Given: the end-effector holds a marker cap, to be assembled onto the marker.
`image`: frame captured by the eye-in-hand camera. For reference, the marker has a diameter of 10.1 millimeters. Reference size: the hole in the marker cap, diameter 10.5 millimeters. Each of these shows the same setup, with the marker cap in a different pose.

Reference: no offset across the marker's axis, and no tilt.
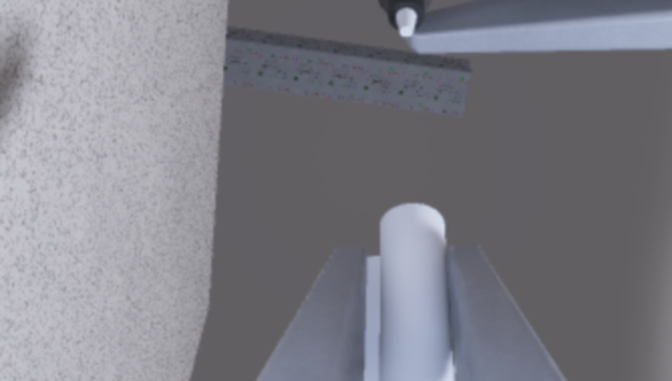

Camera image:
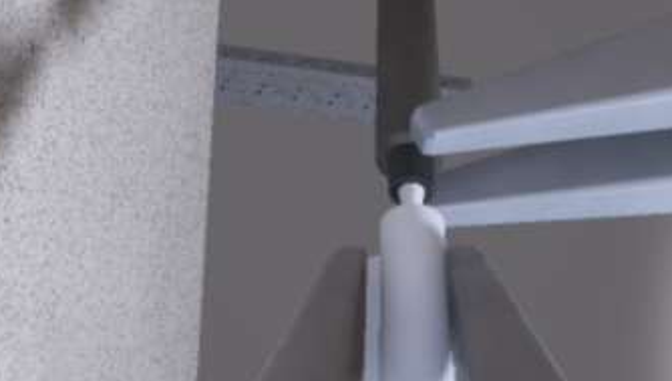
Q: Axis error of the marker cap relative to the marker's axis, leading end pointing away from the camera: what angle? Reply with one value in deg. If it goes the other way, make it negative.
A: 0
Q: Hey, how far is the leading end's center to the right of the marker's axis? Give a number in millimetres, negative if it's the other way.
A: 0.0

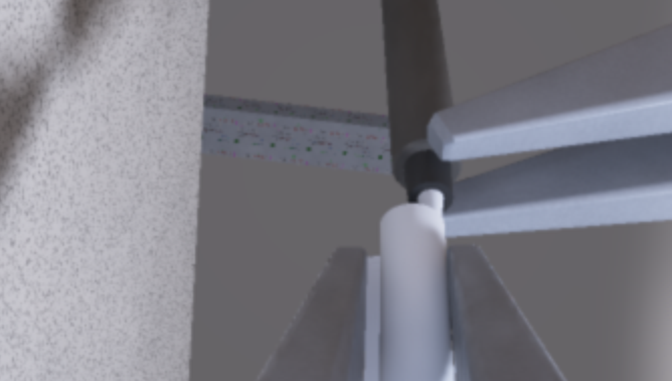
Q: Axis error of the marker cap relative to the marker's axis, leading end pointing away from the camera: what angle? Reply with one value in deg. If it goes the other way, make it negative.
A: -3
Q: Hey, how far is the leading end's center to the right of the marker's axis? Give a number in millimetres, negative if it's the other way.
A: -4.1

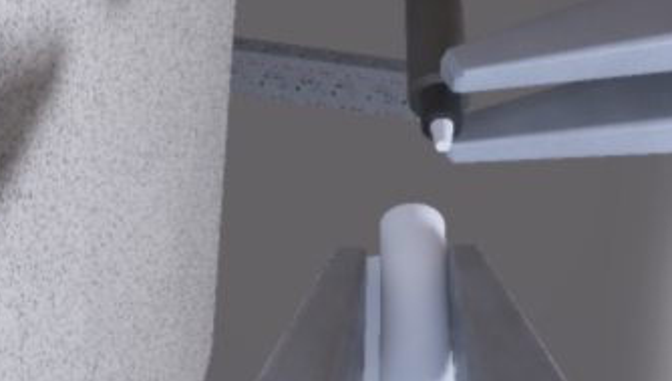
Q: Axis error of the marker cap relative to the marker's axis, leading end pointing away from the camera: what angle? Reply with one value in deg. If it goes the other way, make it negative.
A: 0
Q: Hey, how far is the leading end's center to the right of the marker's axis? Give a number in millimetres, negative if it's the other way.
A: -7.1

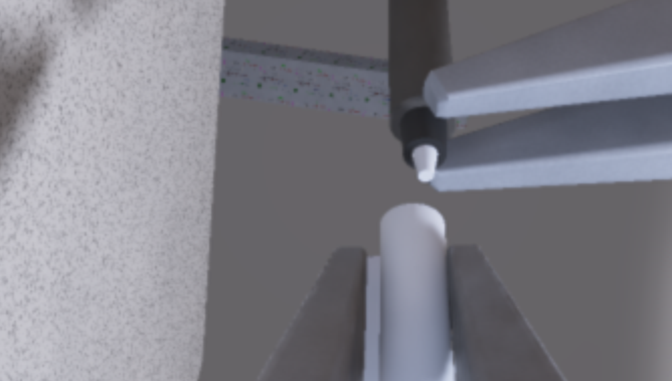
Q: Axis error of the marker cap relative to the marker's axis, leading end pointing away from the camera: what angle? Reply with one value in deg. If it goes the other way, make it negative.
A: 0
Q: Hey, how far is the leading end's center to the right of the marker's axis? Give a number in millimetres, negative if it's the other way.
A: -3.1

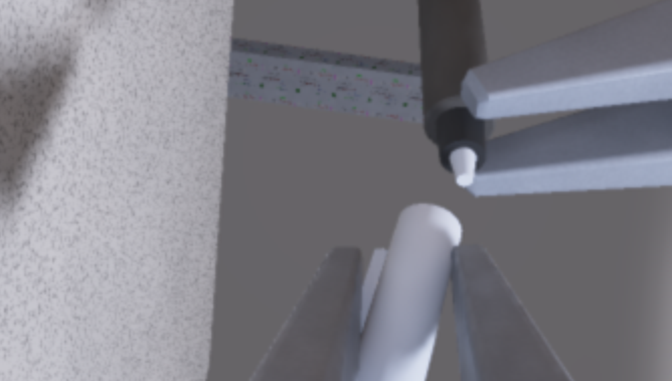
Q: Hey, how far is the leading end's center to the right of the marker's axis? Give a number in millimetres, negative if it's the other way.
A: -7.2

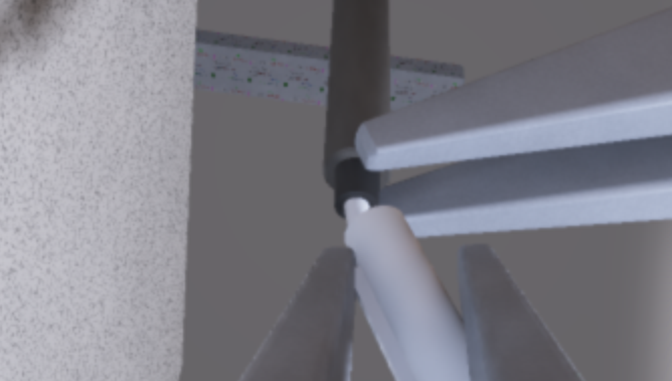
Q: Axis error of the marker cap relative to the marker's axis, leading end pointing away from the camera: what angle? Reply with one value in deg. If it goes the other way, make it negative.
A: 3
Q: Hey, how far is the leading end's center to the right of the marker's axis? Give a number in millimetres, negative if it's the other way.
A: 3.6

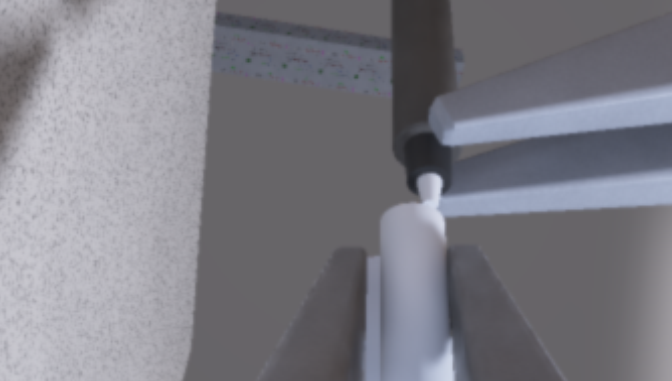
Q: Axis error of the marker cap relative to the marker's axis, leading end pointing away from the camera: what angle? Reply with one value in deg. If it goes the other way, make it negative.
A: -2
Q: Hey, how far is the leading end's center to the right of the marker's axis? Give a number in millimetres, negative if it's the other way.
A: -3.7
